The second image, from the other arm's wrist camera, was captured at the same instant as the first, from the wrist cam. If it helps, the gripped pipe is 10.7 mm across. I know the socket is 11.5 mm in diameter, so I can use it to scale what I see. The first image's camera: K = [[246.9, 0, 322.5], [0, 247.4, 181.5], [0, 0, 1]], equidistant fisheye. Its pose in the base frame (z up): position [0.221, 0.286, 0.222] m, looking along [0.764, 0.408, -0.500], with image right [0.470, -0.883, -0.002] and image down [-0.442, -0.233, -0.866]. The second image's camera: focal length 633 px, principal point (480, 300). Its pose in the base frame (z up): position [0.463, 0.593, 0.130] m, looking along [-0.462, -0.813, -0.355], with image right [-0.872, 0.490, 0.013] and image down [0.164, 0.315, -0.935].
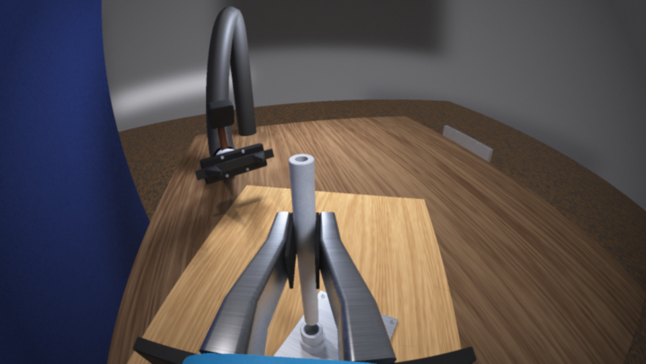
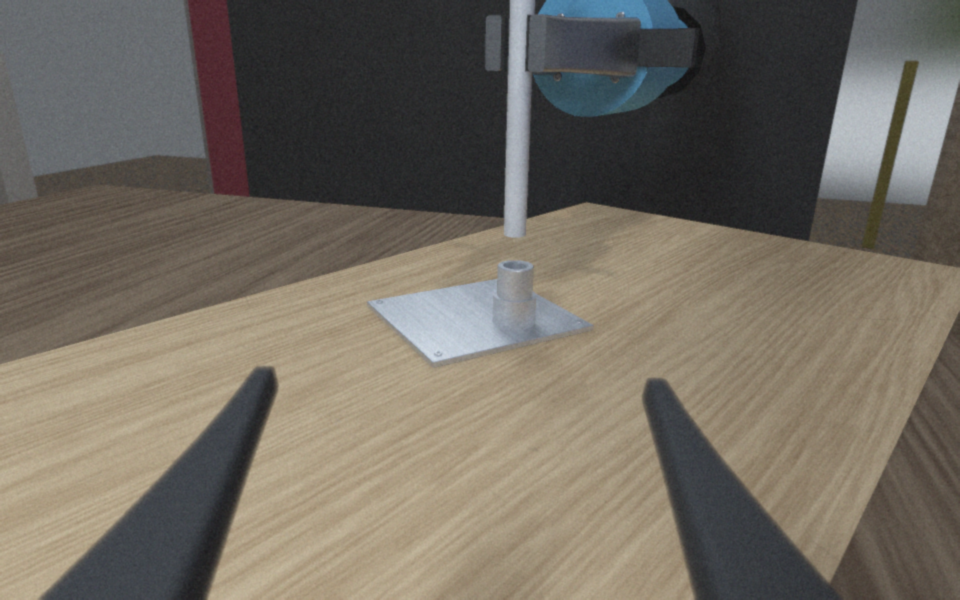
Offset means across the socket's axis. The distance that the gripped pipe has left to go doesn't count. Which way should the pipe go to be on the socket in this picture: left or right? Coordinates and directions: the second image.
right
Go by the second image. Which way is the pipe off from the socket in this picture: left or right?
left
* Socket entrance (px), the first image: (311, 328)
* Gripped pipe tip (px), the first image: (311, 319)
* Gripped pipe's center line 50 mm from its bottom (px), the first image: (308, 281)
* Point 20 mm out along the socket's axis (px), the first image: (310, 317)
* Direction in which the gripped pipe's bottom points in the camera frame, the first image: [0.00, 0.87, 0.50]
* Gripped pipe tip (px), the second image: (514, 234)
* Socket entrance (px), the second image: (515, 265)
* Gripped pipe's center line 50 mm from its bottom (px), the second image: (518, 130)
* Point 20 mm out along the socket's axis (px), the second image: (517, 226)
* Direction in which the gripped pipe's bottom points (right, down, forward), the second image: [-0.01, 0.93, 0.36]
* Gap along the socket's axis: 1.6 cm
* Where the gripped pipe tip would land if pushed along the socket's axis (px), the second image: (513, 265)
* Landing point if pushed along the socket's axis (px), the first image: (312, 328)
